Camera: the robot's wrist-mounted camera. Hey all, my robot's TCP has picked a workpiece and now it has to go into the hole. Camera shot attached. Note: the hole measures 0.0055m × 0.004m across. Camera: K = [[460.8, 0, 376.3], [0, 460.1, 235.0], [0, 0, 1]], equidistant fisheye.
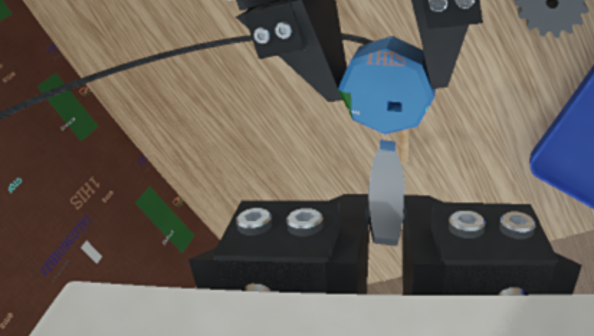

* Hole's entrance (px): (394, 106)
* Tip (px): (386, 144)
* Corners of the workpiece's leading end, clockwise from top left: (380, 139), (395, 141), (393, 150), (378, 148)
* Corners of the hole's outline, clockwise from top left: (386, 101), (402, 102), (401, 112), (386, 110)
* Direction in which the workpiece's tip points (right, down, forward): [0.02, -0.56, 0.83]
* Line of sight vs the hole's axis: 29 degrees
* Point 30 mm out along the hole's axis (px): (380, 152)
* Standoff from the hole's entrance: 25 mm
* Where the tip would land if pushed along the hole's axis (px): (397, 107)
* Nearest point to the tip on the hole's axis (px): (382, 143)

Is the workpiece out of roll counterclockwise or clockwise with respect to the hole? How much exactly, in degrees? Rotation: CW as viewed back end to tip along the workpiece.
Unclear from this view: probably between 19 degrees clockwise and 10 degrees counterclockwise. A closer look or another angle would help.

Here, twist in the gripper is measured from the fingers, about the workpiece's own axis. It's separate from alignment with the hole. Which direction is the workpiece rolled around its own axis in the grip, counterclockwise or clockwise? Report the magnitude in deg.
Unclear from this view: somewhere between 17 degrees clockwise and 12 degrees counterclockwise. A closer look or another angle would help.

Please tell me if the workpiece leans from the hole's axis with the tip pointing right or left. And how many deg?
Left, 6 degrees

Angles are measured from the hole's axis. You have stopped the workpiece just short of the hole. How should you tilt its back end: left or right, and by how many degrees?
Left, 6°

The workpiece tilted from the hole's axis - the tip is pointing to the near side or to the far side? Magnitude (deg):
Far side, 12 degrees
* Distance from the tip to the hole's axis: 1 mm
